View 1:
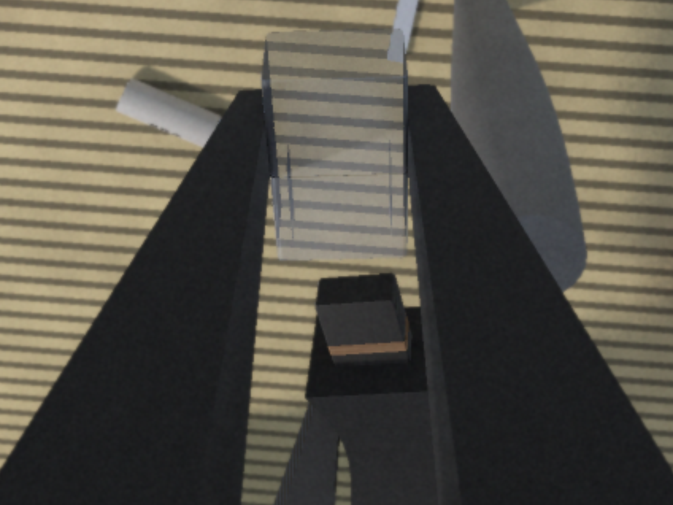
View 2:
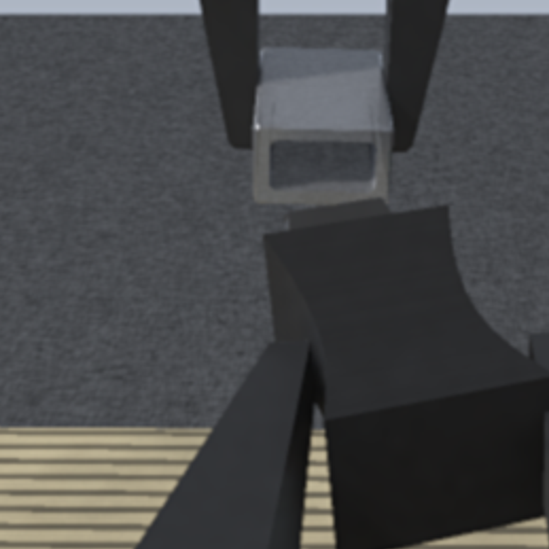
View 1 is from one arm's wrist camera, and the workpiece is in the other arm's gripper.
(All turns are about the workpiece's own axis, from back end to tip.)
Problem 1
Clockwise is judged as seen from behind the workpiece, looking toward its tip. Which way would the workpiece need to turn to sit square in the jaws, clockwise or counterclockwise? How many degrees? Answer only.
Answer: 0°
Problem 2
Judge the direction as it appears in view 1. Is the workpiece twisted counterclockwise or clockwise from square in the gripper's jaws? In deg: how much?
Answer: 0°
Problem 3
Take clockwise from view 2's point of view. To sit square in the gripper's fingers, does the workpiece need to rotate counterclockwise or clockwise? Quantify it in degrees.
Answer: 0°
